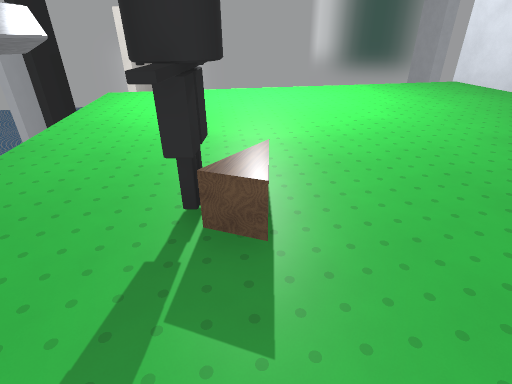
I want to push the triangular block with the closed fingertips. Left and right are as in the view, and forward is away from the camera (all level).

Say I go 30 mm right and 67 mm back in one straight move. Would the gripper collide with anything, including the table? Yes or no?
Yes
